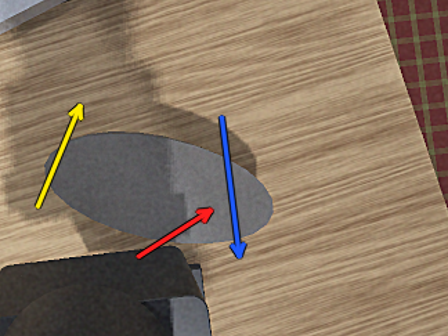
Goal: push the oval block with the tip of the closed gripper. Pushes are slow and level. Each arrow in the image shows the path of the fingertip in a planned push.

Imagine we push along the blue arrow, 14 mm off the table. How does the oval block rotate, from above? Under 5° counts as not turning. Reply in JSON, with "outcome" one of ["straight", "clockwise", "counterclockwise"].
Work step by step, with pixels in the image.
The push goes from [221, 117] to [239, 255].
In the image, it goes mostly down.
The center of mass is at [156, 184].
The push's line passes right of the center of mass.
Pushing down, right of the center of mass, turns it clockwise.
Answer: {"outcome": "clockwise"}
